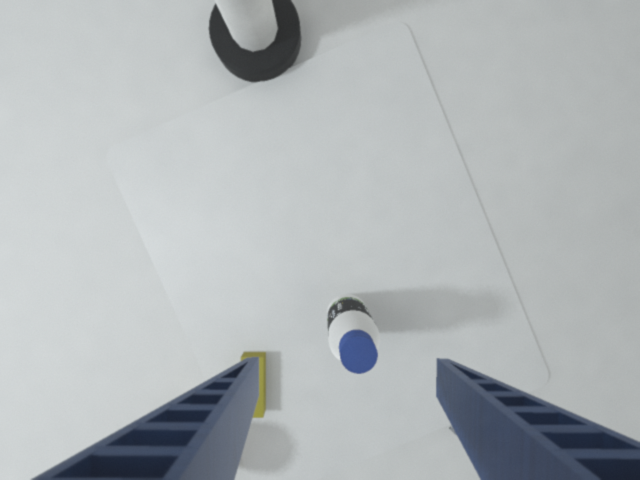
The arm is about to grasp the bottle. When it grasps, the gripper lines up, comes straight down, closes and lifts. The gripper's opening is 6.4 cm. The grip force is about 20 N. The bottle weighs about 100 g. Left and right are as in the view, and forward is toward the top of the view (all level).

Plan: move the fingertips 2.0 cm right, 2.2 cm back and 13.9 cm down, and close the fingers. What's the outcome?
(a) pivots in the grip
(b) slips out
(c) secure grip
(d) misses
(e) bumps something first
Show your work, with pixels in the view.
Open fingertips: (317, 326) and (402, 327)
Their height above the table: 11.5 cm
Way in: clear.
The fingers overlap it by 0.5 cm from their tips.
They meet a corner or a slope.
That's too steep for friction to hold.
Answer: b
